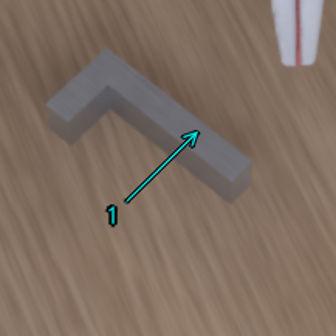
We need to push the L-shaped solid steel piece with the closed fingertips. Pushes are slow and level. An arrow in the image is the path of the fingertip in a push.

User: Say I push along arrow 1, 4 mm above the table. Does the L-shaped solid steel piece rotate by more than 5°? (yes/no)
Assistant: yes
